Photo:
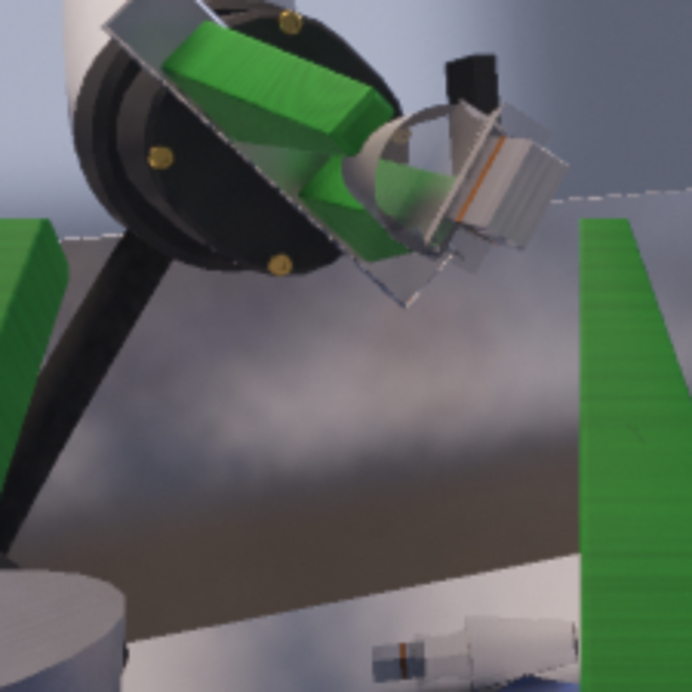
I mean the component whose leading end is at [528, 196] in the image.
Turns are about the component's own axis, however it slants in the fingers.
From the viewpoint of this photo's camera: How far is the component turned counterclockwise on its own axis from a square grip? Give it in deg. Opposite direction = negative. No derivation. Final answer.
+13
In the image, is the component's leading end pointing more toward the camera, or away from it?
Toward
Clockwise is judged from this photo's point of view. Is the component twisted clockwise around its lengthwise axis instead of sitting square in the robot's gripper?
No
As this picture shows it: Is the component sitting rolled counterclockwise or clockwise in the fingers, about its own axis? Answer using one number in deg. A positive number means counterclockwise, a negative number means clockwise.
+13
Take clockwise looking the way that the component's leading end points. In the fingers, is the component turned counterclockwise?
No
